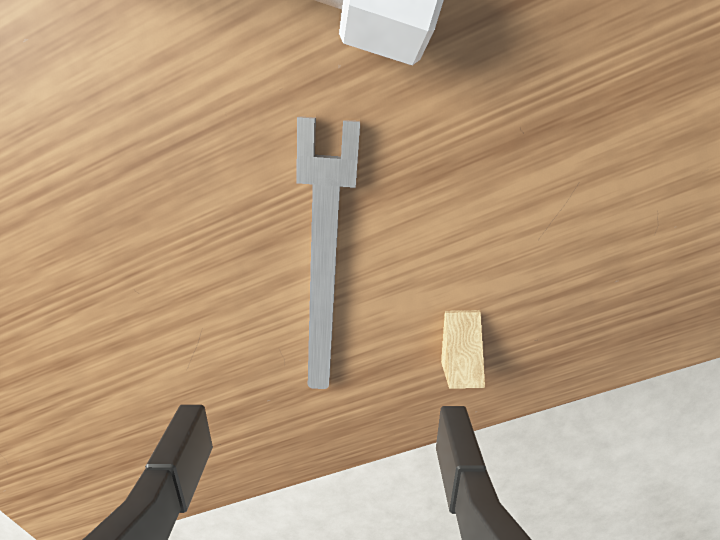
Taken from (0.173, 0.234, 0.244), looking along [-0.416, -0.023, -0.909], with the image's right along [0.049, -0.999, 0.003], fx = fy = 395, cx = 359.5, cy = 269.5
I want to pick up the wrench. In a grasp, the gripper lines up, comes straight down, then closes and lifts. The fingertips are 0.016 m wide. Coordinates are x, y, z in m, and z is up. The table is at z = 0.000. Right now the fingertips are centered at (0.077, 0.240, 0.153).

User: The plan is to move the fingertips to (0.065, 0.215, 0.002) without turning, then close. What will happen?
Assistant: A finger hits the wrench on the way in.

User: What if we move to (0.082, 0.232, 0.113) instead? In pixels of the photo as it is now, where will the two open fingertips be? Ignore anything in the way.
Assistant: (263, 341) and (441, 342)

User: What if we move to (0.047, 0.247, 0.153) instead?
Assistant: (198, 491) and (405, 492)
